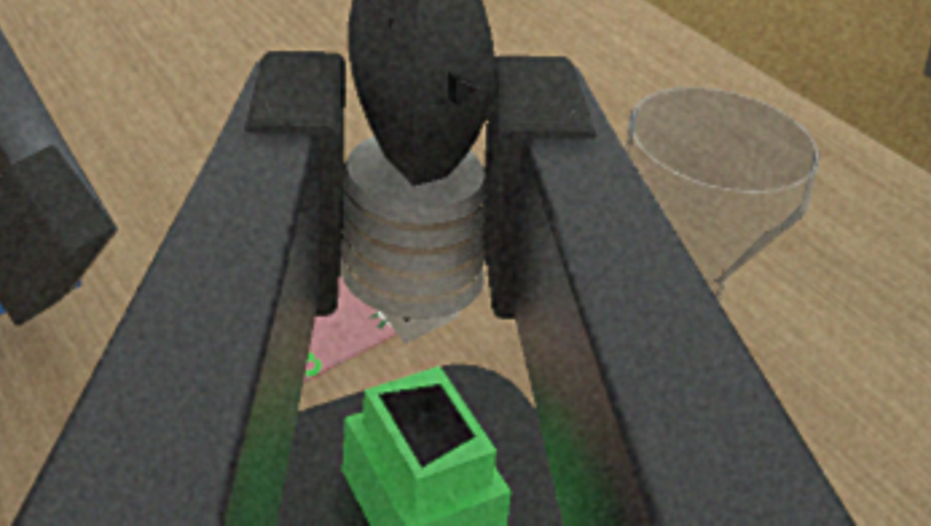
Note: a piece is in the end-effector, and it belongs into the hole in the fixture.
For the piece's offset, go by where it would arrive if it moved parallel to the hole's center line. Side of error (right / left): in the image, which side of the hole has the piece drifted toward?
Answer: Left
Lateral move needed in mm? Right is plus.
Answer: 3.9 mm
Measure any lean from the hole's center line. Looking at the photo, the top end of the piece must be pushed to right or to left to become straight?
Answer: right
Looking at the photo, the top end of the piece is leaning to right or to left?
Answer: left
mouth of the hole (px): (428, 419)
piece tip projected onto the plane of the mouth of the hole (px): (398, 459)
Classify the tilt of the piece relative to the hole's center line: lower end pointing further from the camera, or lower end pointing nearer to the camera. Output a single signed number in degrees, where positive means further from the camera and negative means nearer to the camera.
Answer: -3.9
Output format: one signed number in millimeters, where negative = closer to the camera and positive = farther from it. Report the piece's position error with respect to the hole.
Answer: -7.8
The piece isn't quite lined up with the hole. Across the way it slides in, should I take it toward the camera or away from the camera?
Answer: away
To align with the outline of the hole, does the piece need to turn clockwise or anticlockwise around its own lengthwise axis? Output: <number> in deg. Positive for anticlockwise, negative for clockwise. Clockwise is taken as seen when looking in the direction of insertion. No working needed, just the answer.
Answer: -1.3
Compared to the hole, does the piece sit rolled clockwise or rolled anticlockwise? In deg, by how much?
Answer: anticlockwise, 1.3 deg
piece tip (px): (410, 306)
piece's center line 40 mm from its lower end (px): (419, 32)
